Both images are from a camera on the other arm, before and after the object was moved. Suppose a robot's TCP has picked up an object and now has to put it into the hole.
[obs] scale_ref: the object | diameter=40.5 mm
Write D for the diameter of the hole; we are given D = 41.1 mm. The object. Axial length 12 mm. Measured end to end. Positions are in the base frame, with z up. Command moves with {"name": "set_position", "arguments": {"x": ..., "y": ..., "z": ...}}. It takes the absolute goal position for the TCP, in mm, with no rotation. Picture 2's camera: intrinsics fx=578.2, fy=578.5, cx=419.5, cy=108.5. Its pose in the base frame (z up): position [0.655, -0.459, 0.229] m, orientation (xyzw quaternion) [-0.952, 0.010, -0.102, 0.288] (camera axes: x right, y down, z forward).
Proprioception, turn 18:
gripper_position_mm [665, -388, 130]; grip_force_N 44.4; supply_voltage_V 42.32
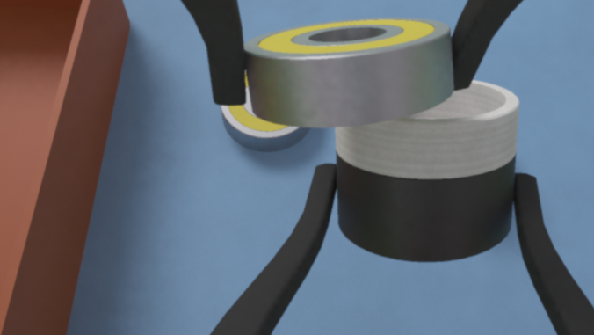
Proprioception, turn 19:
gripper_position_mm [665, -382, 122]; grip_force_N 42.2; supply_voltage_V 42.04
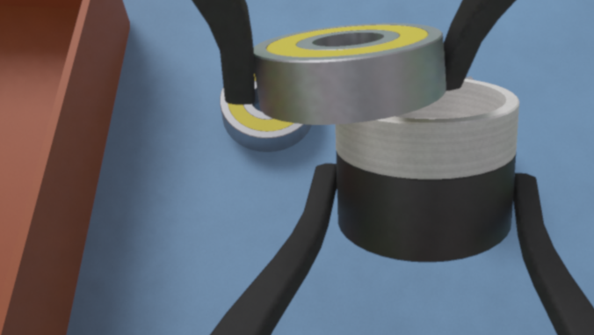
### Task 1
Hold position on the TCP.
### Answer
{"name": "set_position", "arguments": {"x": 665, "y": -382, "z": 122}}

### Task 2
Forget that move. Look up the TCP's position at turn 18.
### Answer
[665, -388, 130]

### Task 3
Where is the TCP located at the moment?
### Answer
[665, -382, 122]
